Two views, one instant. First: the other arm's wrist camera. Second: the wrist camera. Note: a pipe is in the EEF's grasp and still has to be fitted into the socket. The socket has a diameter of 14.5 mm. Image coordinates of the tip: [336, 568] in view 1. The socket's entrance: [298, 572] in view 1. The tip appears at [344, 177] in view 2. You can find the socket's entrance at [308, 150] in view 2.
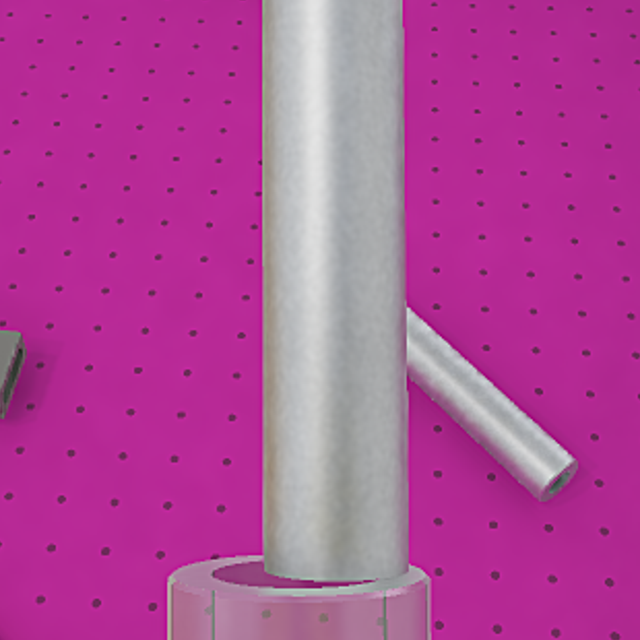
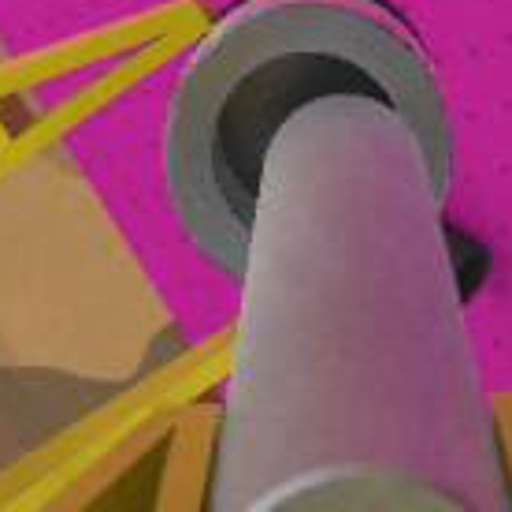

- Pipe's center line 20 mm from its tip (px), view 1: [334, 329]
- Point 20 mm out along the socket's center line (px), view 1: [297, 331]
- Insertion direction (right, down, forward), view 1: [0.00, 1.00, -0.07]
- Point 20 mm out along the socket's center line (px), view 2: [305, 203]
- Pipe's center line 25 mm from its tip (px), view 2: [347, 251]
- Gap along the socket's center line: 0.01 cm
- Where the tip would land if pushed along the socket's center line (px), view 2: [344, 177]
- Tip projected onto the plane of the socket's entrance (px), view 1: [336, 570]
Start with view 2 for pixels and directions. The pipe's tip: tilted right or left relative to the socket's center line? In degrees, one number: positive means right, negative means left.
0
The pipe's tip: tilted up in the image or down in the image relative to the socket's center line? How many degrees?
0 degrees
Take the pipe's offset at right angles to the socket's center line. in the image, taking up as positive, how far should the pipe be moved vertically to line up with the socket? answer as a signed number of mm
+2.0 mm
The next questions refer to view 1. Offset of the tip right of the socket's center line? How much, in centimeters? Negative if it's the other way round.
0.31
